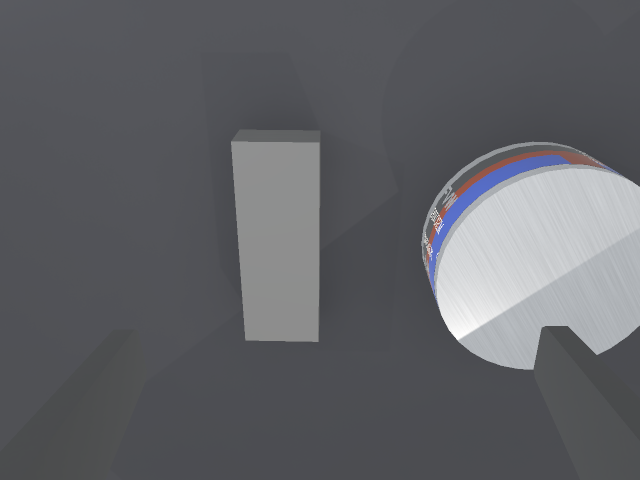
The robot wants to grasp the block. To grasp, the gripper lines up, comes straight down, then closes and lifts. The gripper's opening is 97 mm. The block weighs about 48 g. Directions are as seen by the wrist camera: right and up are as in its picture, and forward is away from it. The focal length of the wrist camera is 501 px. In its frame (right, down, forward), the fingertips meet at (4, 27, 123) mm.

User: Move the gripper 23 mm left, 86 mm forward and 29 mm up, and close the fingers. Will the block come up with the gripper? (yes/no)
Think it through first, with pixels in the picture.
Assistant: Open fingertips: (160, 235) and (391, 232)
Their height above the table: 9 mm
Way in: clear.
The fingers overlap it by 10 mm from their tips.
Width at the pads: 31 mm
Once gripped, the pads press on it head-on.
Weight: about 48 g
Center of mass: (281, 241), 3 mm horizontally from the middle of where it's gripped
The pads can hold that.
Answer: yes

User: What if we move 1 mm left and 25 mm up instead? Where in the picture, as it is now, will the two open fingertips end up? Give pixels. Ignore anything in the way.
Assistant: (136, 251) and (531, 246)

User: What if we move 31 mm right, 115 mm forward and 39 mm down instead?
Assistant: (292, 379) and (496, 378)
